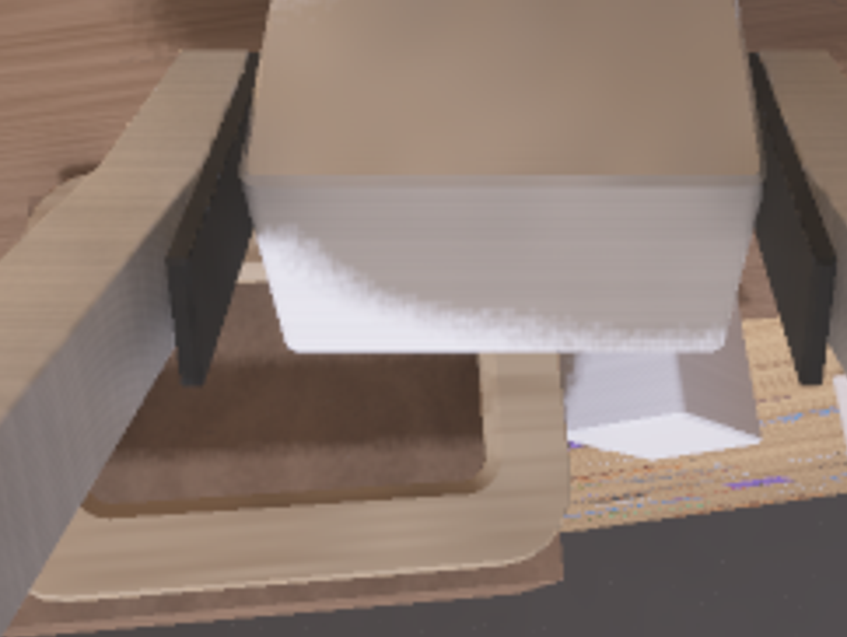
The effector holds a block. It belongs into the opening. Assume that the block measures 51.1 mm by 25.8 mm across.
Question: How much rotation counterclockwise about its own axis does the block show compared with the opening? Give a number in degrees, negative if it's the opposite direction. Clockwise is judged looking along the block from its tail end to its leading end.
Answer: -7
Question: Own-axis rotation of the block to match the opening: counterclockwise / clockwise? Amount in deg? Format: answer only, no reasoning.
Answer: Counterclockwise, 7 degrees
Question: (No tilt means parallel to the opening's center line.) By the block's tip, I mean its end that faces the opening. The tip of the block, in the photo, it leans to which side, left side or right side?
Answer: right
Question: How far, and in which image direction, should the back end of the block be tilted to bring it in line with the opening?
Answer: 12° to the right
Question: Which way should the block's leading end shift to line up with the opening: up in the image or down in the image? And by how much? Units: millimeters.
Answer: Down, 7.9 mm
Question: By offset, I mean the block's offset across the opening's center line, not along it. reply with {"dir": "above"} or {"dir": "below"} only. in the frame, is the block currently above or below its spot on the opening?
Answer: {"dir": "above"}
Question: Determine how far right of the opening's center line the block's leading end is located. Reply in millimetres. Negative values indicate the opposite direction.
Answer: +22.1
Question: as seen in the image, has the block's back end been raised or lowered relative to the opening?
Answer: it's been raised.
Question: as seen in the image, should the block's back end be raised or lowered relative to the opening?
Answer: it should be lowered.
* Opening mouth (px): (295, 378)
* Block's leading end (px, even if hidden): (505, 254)
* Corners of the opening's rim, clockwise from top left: (103, 280), (476, 270), (491, 477), (84, 503)
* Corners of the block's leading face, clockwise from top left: (314, 170), (697, 170), (719, 348), (290, 348)
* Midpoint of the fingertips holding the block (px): (504, 104)
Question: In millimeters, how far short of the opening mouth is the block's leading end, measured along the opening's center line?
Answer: Unclear when looking along the axis: probably 26 to 46 mm. A look from the side would help.
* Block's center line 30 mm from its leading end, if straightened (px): (567, 169)
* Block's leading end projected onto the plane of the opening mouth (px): (451, 329)
